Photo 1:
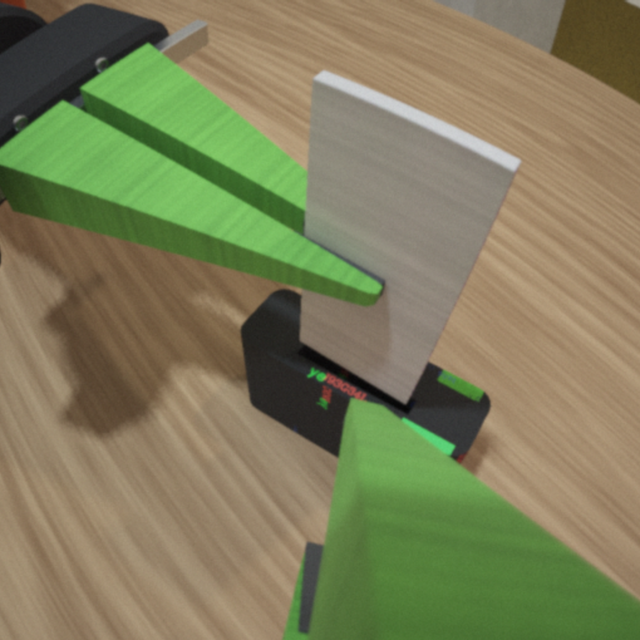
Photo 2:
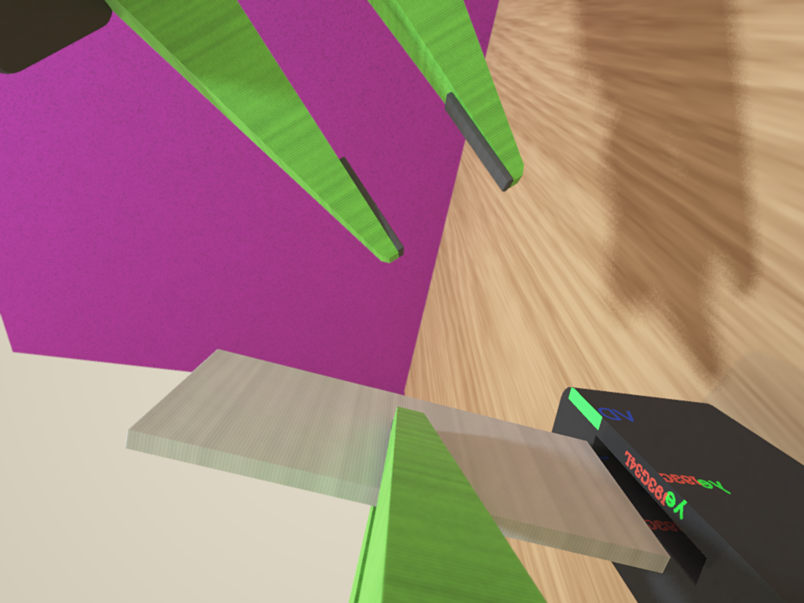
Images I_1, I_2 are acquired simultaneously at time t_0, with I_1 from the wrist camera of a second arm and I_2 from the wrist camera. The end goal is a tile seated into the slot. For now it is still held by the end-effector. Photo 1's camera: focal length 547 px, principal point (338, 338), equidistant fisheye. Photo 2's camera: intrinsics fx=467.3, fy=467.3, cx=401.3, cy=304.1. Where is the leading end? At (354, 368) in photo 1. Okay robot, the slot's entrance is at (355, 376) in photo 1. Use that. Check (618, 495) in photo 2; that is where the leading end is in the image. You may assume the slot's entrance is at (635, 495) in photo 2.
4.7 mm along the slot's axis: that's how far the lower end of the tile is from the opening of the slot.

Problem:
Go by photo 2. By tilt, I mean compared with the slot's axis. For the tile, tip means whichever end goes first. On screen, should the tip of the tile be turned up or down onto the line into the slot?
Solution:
up

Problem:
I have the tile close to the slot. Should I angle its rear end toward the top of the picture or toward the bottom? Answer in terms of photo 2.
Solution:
Bottom

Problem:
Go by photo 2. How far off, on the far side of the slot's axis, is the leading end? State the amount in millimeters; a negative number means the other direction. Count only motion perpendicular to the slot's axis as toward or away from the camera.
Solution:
-0.7
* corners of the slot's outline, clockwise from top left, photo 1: (307, 341), (416, 400), (408, 414), (297, 353)
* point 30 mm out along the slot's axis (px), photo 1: (365, 318)
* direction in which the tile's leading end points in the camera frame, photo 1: [-0.08, 0.48, 0.87]
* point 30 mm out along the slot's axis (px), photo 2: (508, 484)
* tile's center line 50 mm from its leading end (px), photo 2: (401, 442)
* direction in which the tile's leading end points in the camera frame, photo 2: [0.97, 0.25, 0.06]
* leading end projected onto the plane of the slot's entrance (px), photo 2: (638, 497)
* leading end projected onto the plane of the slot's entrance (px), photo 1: (353, 376)
